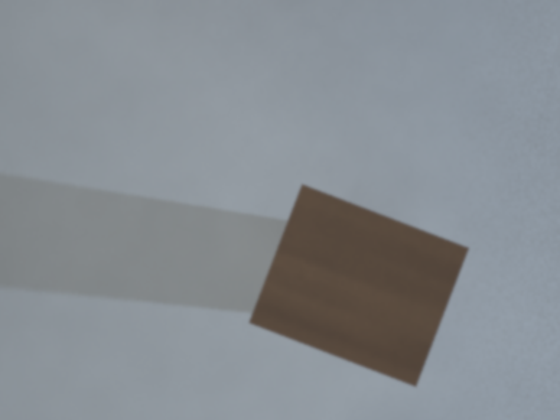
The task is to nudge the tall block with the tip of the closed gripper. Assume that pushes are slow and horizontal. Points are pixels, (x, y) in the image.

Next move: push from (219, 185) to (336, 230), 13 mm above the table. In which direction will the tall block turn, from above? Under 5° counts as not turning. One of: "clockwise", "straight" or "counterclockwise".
clockwise
